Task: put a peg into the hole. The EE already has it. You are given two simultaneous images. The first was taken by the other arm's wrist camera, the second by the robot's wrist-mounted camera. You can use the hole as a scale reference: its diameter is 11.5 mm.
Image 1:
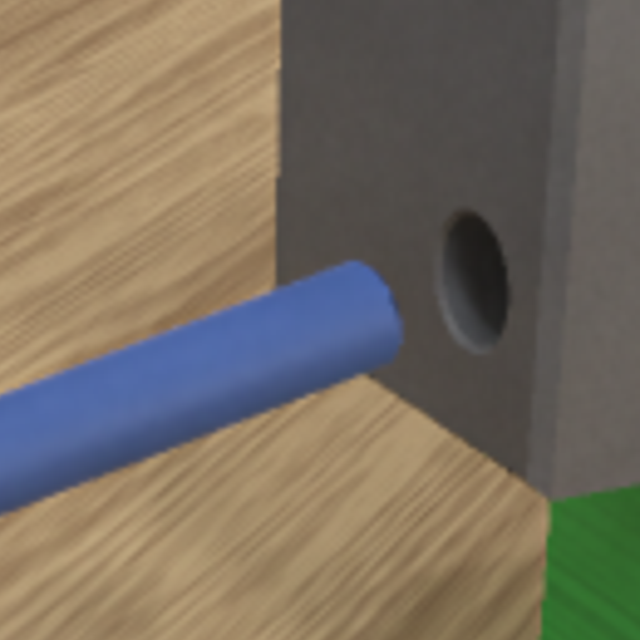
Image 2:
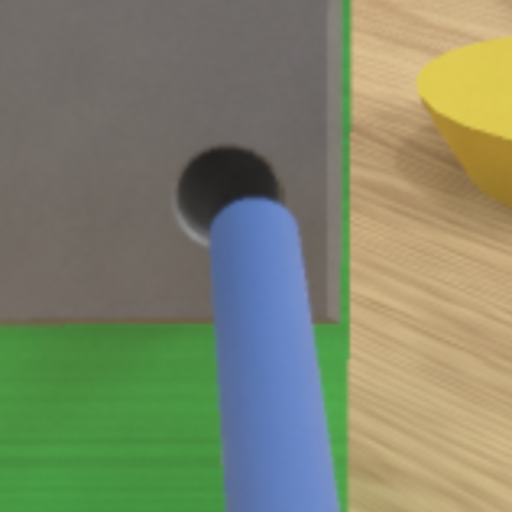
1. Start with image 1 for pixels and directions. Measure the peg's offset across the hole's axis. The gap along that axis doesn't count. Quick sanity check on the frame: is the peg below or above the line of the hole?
Below
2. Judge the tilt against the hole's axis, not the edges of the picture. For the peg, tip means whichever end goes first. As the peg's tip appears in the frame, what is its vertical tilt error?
Tip tilted up
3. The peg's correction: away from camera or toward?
Away from the camera.
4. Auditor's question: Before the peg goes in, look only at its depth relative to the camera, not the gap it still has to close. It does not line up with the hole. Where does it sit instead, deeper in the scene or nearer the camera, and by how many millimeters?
Nearer the camera, 3 mm
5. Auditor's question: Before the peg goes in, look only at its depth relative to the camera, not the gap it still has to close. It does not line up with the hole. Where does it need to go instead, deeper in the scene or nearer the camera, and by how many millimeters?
Deeper in the scene, 3 mm
